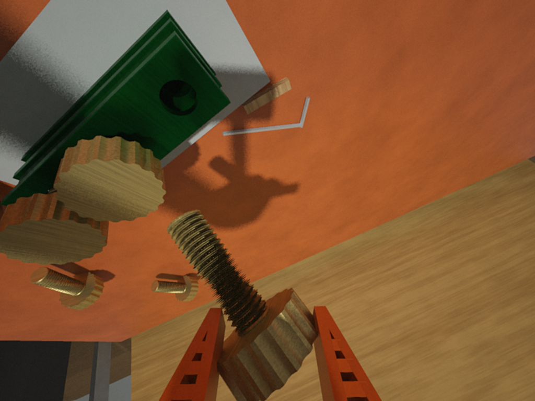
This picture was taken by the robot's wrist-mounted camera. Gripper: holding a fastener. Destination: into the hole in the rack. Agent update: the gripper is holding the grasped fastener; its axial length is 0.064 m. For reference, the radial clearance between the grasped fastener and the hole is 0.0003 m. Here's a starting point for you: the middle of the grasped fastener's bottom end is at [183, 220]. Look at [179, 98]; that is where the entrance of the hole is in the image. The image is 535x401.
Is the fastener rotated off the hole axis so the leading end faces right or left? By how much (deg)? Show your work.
Leading end at [183, 220]
50 mm back along its center line: [255, 322]
If it were straight, that would be at [205, 356]
The difference has a component of 58.7 px right
At about 3.11 px/mm, that's 58.7 / 3.11 = 18.9 mm
Its back end leans asin(18.9 / 50) = 22° that way, so its leading end points left
=> 22° left
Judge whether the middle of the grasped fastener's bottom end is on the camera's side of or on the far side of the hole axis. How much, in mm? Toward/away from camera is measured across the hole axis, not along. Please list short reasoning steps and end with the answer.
Leading end at [183, 220], hole at [179, 98]
Gap along the axis ≈ 47.7 mm
Pushed straight in, it lands at [172, 150]
Its miss has a component of 51.5 px away from the camera
Scale that way ≈ 1.81 px/mm
Offset = 51.5 / 1.81 = 28.5 mm
=> 28.5 mm to the far side
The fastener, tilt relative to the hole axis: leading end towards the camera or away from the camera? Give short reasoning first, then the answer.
If it were straight, the fastener would be seen about 54° from end-on
It's seen about 72° from end-on
Its back end leans 72 - 54 = 18° away from the camera, so its leading end points towards the camera
=> Towards
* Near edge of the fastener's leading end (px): [183, 213]
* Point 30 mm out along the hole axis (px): [188, 136]
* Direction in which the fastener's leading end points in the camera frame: [-0.62, -0.77, 0.16]
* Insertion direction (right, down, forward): [-0.35, -0.74, 0.57]
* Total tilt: 28°
